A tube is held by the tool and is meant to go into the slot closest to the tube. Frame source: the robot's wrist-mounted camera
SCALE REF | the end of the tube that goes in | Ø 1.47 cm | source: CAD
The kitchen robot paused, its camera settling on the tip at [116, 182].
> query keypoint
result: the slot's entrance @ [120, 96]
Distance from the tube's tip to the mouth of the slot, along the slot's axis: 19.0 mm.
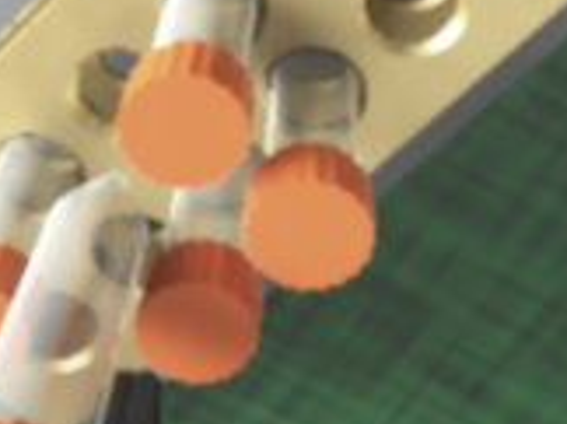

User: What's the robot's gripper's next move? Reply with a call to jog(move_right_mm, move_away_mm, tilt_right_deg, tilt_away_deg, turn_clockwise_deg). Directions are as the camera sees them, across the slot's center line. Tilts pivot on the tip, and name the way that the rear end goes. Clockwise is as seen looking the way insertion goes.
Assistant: jog(-3.8, -3.8, 1, 2, 0)
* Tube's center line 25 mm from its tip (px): [81, 279]
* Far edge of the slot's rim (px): [108, 134]
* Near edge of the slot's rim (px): [133, 56]
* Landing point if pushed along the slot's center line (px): [135, 120]
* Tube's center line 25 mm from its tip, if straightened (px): [83, 285]
